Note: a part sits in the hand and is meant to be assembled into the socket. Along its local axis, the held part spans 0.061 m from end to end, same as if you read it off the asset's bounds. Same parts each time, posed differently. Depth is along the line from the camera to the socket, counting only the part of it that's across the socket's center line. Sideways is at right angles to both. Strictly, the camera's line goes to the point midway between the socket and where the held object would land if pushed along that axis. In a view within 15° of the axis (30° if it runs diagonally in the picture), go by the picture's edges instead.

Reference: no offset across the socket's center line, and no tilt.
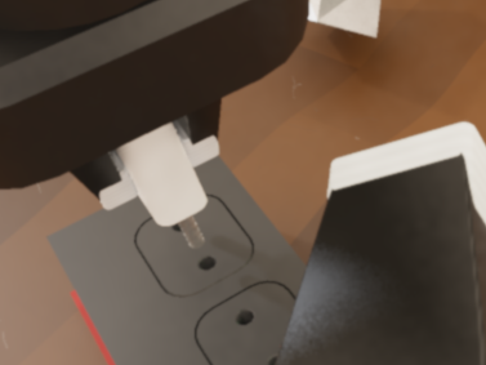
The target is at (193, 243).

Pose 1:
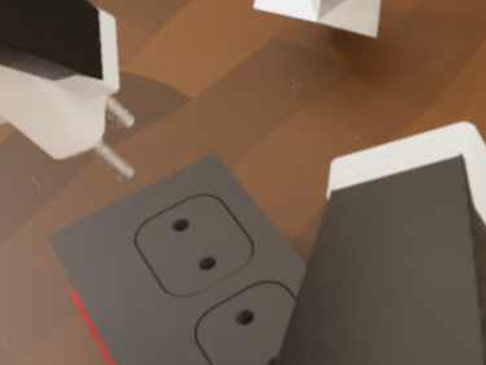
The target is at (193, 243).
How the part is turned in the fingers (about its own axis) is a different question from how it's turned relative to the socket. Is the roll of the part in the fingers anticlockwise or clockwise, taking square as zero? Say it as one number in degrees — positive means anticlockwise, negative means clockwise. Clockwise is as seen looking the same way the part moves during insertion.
13.8

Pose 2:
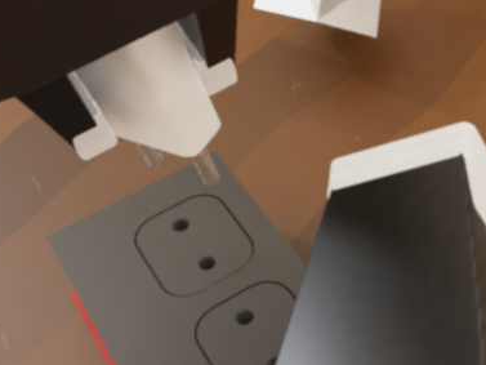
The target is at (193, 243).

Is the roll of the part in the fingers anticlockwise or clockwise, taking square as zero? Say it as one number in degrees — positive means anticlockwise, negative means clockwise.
29.3

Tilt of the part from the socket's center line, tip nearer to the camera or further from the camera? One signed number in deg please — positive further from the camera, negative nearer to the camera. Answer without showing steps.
0.3

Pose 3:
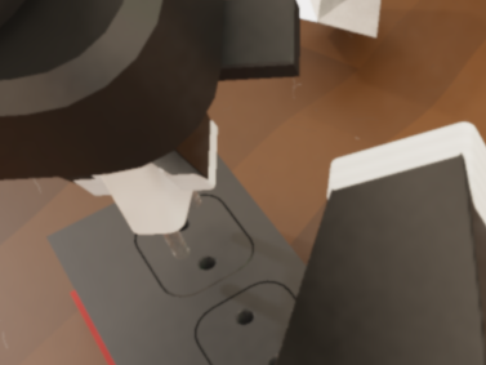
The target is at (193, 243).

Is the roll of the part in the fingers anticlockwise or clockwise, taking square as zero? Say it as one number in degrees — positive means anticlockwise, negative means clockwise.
0.0

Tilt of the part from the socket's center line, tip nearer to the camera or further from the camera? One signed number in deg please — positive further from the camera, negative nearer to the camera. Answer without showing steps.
0.0

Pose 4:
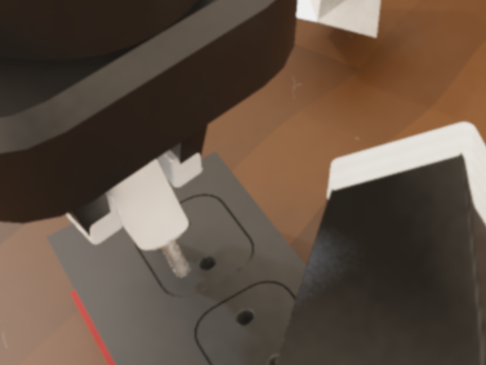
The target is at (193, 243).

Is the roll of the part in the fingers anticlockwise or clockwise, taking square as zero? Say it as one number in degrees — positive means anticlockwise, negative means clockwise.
-8.8

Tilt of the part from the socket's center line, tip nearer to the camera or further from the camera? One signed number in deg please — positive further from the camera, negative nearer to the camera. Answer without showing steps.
-8.6

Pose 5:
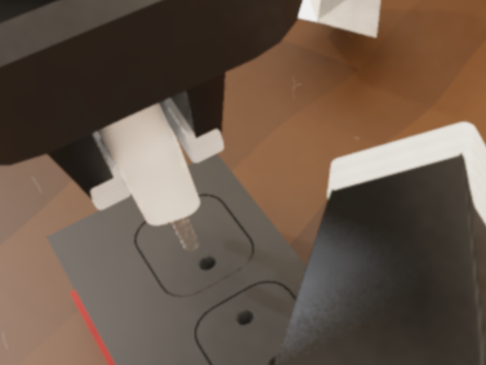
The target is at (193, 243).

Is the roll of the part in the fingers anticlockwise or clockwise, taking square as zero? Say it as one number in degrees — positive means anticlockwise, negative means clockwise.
-10.8

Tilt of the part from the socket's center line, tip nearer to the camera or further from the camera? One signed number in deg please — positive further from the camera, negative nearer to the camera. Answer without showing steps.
-2.8

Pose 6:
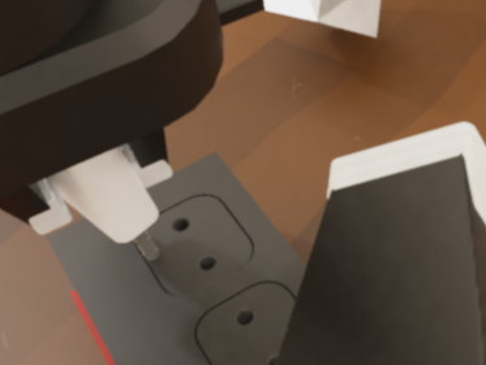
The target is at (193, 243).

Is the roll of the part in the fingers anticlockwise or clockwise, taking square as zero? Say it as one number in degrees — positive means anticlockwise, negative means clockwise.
17.8

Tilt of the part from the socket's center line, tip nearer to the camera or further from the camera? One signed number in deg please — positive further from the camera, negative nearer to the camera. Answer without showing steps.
1.5
